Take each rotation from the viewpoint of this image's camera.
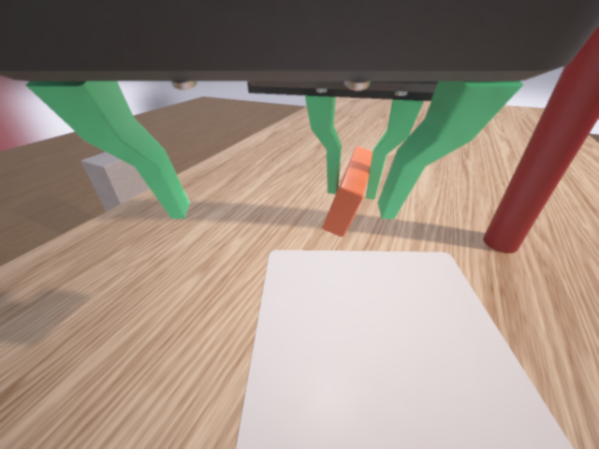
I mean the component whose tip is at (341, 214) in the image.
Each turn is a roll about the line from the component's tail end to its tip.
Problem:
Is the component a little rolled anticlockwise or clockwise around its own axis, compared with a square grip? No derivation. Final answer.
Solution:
clockwise
